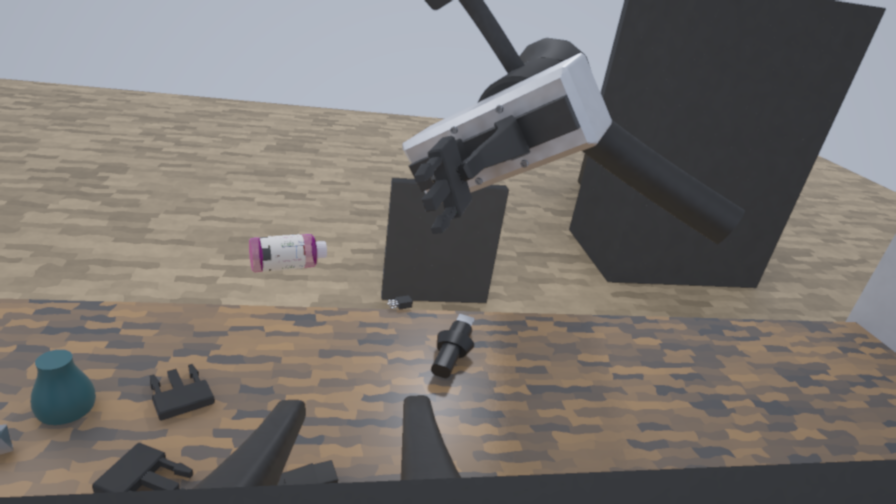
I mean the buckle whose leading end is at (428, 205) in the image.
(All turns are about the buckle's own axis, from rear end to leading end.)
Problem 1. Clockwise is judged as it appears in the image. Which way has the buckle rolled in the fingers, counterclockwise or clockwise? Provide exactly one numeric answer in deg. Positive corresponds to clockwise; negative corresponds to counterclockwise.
13
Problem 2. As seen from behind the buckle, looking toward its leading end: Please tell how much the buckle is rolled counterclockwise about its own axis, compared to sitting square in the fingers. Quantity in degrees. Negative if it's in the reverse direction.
13
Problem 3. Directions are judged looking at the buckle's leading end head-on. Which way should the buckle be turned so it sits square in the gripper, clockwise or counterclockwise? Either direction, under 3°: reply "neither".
counterclockwise
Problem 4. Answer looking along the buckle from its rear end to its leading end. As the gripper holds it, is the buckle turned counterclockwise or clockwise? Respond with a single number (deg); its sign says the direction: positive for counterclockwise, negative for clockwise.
13
